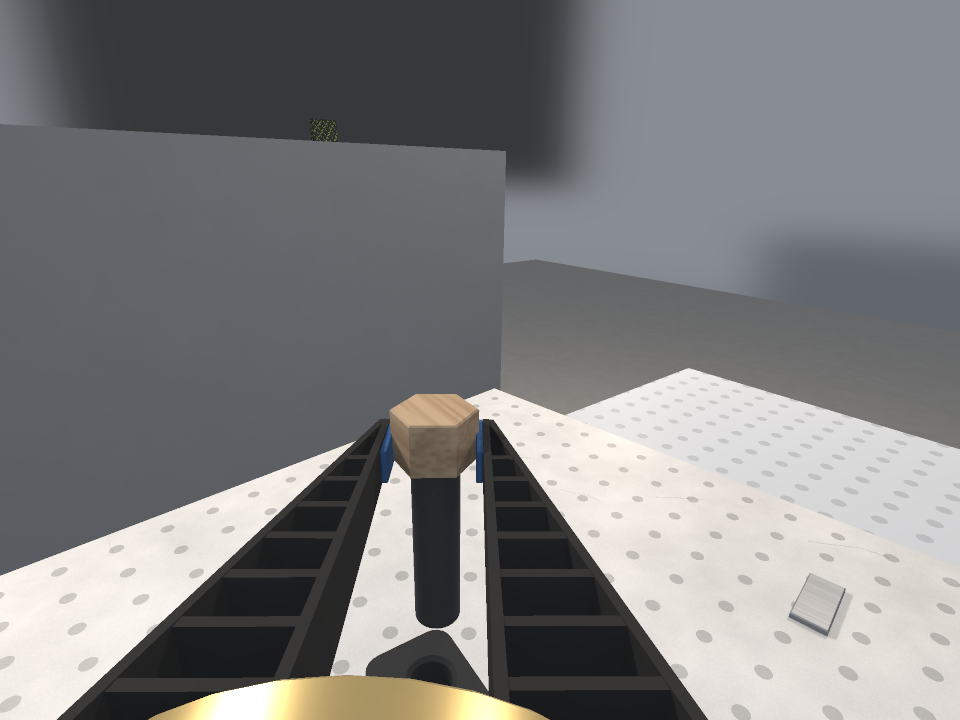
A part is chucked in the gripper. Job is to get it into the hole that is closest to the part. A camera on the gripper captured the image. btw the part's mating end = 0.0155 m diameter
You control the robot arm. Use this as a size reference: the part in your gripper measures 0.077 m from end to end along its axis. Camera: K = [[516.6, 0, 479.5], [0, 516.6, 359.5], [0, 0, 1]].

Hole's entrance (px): [431, 677]
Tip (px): [437, 610]
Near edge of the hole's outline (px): [431, 698]
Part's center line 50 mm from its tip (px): [435, 485]
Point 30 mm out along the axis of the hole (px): [429, 614]
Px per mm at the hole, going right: 2.7
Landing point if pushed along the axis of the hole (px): [439, 680]
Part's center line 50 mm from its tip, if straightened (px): [434, 485]
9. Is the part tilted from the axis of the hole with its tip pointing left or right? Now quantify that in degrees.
Left, 0.3 degrees
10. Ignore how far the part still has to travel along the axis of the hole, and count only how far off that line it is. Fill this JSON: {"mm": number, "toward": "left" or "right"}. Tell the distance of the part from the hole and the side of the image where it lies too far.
{"mm": 3.0, "toward": "right"}
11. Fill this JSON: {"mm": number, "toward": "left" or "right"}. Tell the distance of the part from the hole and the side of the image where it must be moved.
{"mm": 3.0, "toward": "left"}
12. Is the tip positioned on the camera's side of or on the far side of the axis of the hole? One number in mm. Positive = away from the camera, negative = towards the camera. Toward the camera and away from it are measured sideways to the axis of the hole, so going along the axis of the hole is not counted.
-1.2
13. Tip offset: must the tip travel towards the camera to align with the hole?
No
